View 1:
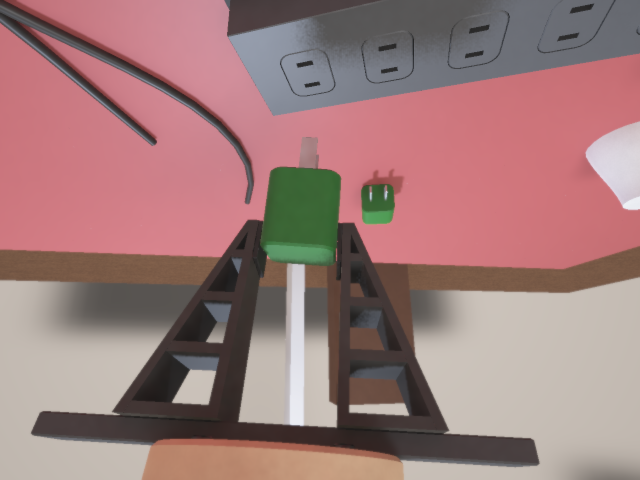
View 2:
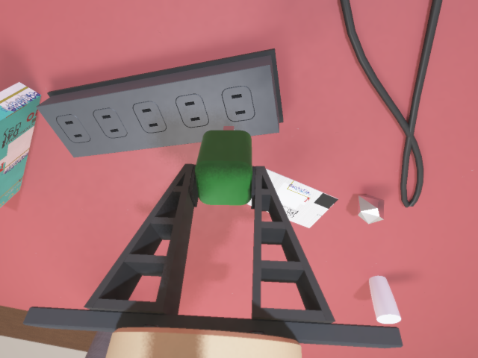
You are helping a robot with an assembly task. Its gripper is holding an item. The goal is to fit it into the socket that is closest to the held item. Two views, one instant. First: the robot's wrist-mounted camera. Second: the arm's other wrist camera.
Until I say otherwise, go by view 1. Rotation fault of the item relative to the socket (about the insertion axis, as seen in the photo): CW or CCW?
CW
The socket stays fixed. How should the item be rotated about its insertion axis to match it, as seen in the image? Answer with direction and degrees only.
counterclockwise 12 degrees
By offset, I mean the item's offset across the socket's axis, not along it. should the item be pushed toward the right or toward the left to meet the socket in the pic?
toward the left
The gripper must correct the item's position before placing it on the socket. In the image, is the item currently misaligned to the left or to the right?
To the right
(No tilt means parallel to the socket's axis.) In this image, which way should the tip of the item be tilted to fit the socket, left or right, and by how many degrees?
Left, 5 degrees
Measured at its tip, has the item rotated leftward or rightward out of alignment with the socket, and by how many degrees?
Rightward, 5°
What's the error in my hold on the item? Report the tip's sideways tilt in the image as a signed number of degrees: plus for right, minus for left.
5°
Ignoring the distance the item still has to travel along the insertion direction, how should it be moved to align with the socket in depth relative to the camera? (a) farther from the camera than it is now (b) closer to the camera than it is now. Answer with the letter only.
a
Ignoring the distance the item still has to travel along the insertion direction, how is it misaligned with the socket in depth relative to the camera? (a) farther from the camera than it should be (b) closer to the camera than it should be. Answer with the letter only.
b
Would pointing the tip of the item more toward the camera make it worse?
Yes
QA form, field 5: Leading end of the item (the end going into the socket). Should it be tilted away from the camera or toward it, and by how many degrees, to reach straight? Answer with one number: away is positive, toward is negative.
2°
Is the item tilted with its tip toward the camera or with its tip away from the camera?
It's tilted 2° with its tip toward the camera.
